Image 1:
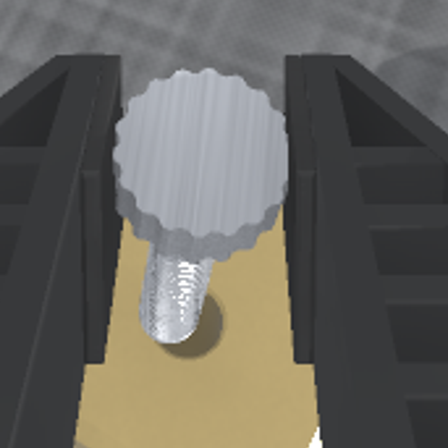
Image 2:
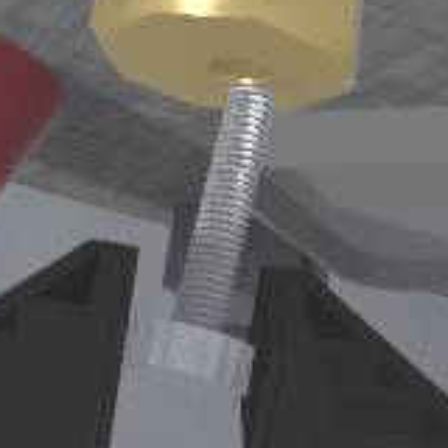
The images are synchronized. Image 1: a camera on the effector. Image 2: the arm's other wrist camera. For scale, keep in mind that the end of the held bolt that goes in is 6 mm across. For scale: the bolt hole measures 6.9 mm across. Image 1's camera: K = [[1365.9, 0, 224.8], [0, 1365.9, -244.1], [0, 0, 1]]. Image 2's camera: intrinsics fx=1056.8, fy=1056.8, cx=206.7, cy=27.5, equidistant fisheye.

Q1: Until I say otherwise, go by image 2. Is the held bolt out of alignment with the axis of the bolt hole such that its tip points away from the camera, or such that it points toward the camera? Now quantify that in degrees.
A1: Away, 1°

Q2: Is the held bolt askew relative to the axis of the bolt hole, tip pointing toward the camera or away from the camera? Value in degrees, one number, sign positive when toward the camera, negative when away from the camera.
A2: -1

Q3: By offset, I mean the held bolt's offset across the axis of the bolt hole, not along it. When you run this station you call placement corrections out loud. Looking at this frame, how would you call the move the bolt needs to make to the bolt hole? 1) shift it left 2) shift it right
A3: 1

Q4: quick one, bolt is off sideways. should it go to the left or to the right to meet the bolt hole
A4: to the left

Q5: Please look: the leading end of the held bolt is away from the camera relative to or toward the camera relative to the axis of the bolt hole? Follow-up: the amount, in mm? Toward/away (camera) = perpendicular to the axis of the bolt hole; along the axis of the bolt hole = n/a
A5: Toward, 0.4 mm

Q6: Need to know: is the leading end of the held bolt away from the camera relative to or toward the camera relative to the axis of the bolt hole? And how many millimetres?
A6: Toward, 0.4 mm

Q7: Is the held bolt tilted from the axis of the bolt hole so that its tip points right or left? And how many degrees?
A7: Right, 5°

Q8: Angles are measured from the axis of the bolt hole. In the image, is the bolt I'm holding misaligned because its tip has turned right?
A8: Yes
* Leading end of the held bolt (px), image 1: [168, 313]
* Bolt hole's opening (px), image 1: [188, 320]
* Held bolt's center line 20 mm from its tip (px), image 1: [187, 224]
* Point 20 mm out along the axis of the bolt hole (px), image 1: [188, 232]
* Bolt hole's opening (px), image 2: [240, 71]
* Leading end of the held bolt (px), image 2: [253, 95]
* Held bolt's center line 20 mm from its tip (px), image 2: [213, 258]
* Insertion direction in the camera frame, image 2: [0.15, -0.90, 0.41]
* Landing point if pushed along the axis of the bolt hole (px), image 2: [257, 72]
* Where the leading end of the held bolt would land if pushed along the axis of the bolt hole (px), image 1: [168, 326]

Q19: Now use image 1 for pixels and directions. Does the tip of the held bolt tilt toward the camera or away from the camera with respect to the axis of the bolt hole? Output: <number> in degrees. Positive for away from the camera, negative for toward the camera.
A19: 1
